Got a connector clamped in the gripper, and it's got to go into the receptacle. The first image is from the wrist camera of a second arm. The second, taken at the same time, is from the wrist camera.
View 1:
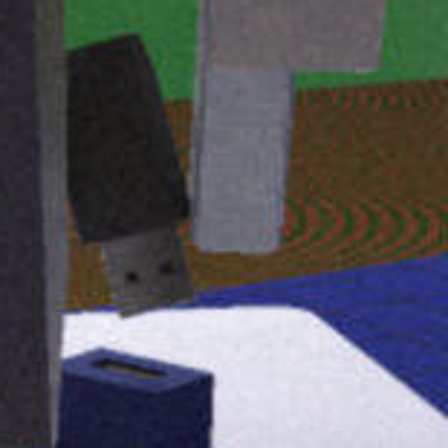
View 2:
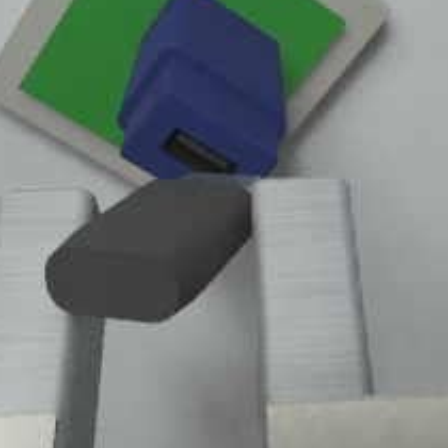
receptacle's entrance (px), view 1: (127, 369)
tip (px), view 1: (158, 310)
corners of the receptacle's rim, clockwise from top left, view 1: (84, 364), (105, 357), (171, 373), (151, 380)
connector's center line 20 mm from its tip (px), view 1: (124, 181)
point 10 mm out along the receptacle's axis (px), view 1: (129, 304)
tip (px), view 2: (224, 187)
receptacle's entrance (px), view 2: (199, 157)
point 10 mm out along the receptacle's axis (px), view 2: (196, 188)
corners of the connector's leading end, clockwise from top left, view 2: (188, 171), (261, 176), (261, 204), (189, 198)
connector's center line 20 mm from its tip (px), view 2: (178, 227)
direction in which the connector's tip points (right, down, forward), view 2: [0.27, -0.26, 0.93]
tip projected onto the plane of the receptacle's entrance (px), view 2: (225, 159)
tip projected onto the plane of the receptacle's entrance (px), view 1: (156, 370)
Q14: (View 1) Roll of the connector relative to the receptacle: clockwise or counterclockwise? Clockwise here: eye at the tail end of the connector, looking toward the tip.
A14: counterclockwise
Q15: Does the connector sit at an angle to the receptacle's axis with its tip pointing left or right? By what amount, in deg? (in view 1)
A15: 17 degrees right
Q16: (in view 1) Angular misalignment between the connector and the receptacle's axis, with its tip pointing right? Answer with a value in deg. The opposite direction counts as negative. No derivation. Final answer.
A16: 17
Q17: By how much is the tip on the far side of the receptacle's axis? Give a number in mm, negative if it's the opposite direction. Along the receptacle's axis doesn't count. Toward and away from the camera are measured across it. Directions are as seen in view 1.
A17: 0
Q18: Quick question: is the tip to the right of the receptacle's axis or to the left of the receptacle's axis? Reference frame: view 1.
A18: right
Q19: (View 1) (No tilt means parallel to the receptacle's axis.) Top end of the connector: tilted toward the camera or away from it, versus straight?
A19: Away
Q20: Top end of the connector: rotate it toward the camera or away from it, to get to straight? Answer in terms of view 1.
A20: Toward
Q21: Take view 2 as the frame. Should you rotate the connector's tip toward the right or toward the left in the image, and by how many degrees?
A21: Toward the left, 18°
